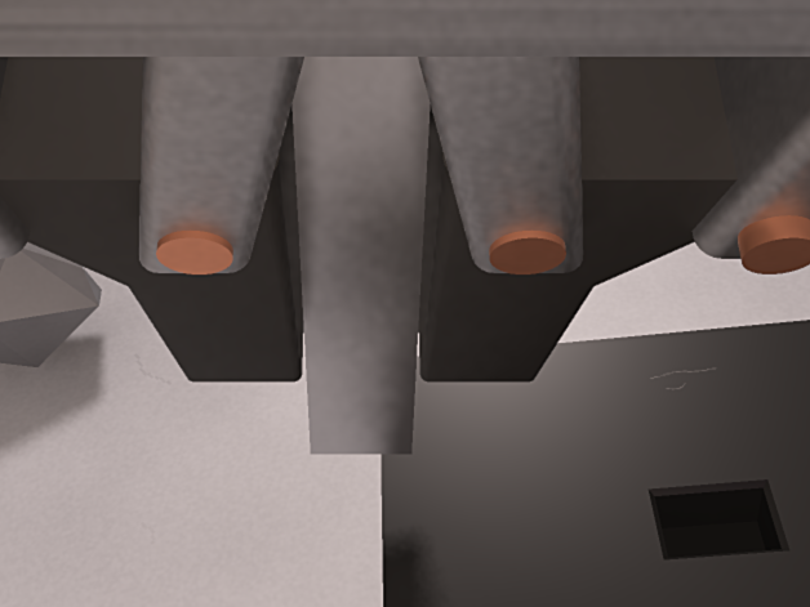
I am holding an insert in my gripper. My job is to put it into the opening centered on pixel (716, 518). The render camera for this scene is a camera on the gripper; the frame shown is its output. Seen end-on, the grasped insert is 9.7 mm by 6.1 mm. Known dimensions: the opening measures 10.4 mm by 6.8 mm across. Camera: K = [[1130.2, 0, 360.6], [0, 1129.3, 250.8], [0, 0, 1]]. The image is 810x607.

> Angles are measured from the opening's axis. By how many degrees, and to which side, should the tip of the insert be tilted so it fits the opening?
8° to the right
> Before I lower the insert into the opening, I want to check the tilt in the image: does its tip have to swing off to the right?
Yes
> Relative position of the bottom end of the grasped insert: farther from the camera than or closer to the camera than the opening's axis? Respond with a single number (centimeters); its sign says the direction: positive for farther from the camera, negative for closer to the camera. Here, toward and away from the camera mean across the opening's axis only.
0.5
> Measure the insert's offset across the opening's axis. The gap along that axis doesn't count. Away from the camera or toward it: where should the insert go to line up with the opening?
Toward it
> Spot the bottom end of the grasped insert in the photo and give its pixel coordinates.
(361, 428)
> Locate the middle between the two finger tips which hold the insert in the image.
(361, 281)
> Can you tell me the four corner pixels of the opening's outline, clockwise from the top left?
(654, 493), (763, 484), (782, 546), (668, 554)
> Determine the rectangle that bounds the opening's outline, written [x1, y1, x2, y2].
[654, 484, 782, 554]
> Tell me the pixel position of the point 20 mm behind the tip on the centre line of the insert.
(361, 285)
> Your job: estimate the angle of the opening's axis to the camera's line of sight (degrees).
33
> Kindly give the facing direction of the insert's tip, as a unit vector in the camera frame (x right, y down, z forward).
[0.00, 0.72, 0.70]
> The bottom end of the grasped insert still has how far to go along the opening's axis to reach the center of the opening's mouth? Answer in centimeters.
0.9 cm
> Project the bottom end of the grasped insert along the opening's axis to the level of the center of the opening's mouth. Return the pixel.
(373, 482)
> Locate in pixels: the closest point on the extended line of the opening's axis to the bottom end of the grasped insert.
(724, 462)
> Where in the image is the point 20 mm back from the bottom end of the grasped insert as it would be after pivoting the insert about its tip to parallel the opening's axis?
(328, 285)
